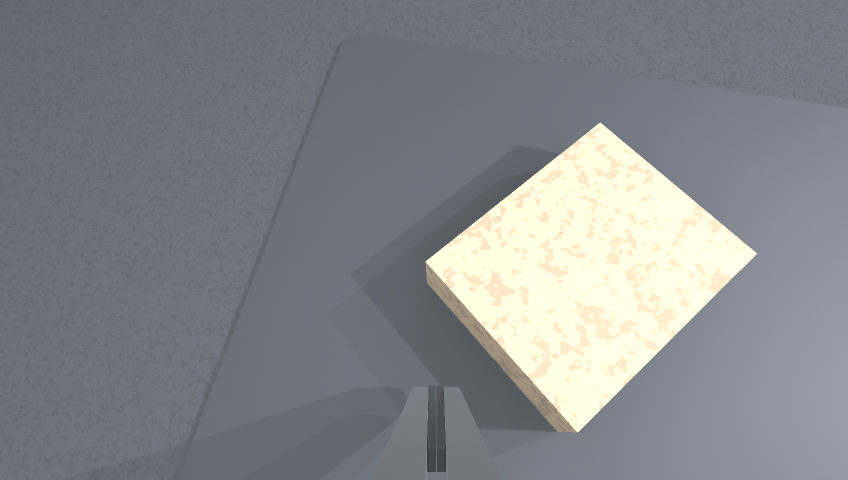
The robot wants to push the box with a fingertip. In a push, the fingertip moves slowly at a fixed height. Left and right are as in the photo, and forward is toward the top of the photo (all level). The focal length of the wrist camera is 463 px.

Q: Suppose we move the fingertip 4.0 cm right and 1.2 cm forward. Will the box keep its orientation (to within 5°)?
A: No.

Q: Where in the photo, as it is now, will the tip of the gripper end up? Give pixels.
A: (550, 357)

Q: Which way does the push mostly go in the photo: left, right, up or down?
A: right

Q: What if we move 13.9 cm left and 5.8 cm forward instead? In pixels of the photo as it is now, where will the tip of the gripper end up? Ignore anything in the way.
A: (84, 242)

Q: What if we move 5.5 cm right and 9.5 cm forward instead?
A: (565, 155)

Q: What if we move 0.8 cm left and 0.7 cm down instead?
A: (412, 396)

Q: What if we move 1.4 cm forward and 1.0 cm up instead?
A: (435, 350)

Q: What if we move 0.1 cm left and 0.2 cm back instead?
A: (434, 402)
